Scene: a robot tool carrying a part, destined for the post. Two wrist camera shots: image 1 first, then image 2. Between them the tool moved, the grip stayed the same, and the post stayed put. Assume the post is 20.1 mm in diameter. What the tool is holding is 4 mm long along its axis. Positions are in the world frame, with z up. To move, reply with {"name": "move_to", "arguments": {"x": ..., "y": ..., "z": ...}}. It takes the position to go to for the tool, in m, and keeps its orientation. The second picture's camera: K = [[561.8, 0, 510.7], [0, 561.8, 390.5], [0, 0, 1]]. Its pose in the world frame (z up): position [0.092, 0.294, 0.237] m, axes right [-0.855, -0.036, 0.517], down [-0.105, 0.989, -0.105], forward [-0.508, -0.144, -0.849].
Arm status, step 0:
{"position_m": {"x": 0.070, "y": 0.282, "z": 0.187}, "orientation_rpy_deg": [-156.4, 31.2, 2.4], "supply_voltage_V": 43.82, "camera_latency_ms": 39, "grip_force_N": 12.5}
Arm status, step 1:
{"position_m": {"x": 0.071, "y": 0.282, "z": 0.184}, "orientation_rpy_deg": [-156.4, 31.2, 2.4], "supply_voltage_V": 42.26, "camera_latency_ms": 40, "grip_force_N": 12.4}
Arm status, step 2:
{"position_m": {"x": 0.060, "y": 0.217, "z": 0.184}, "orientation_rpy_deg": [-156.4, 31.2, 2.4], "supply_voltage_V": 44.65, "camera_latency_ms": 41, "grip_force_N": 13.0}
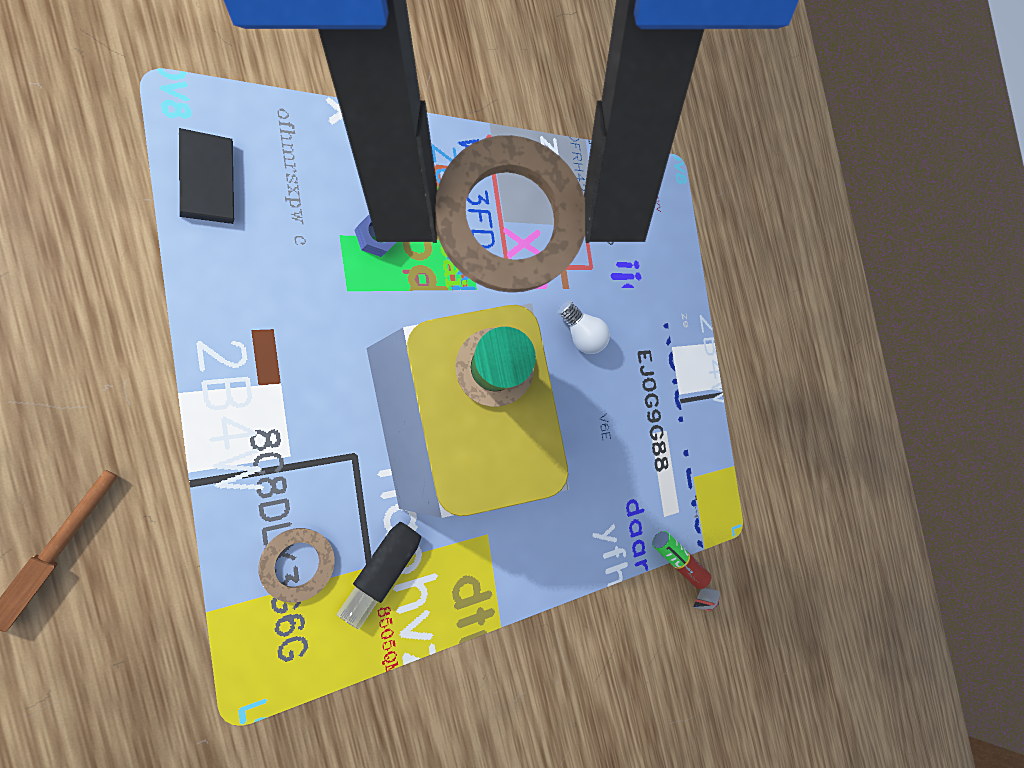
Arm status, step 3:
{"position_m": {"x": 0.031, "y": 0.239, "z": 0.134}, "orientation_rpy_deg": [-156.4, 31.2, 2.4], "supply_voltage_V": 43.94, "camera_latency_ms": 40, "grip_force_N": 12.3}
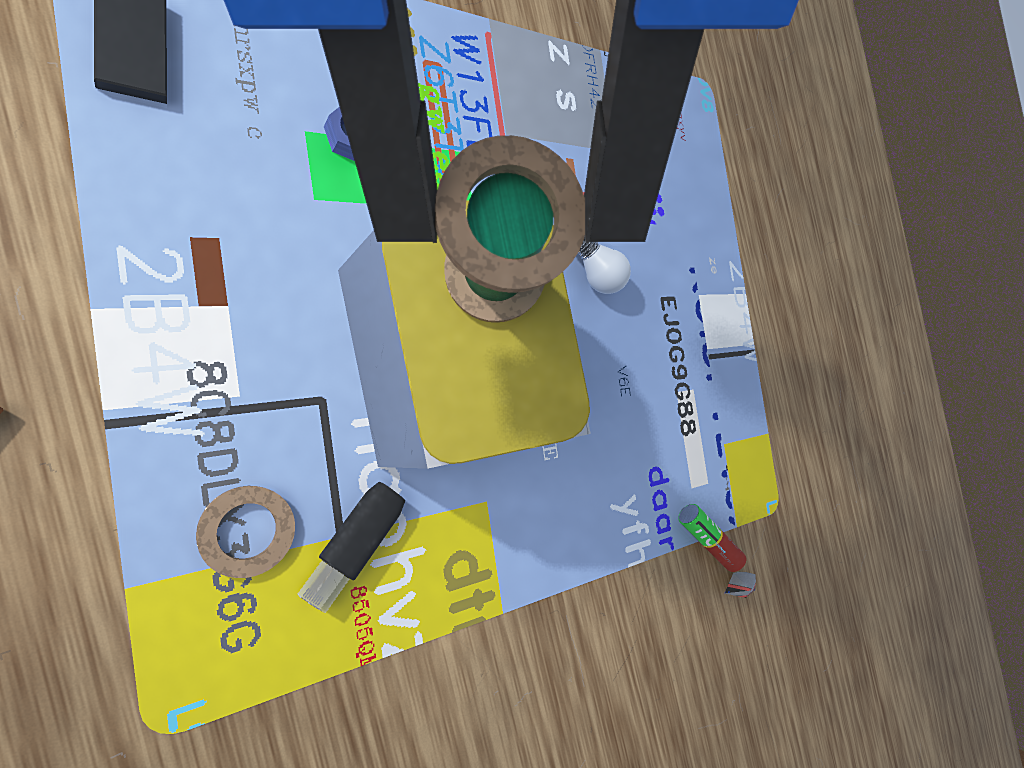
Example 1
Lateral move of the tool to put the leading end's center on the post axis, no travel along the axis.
{"name": "move_to", "arguments": {"x": 0.031, "y": 0.237, "z": 0.134}}
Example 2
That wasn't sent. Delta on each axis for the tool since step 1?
{"x": -0.040, "y": -0.043, "z": -0.050}
